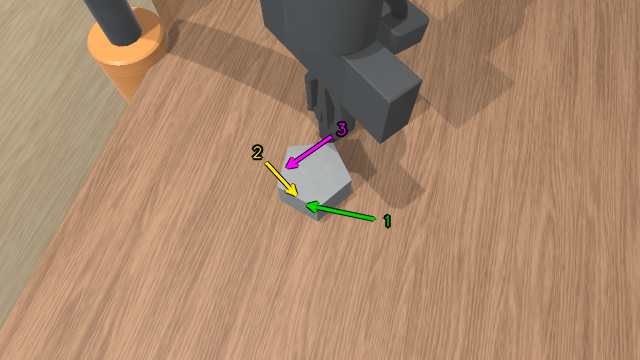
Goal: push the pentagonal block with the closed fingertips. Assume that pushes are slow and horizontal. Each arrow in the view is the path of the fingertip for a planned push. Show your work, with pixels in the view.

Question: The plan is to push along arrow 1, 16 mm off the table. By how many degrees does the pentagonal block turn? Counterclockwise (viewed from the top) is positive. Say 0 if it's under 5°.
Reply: Center of mass: (314, 180)
Path: (373, 218) to (308, 205)
Looking along the push, its line passes 26 mm left of the center of mass.
Pushing on the left turns it clockwise.
Answer: -30
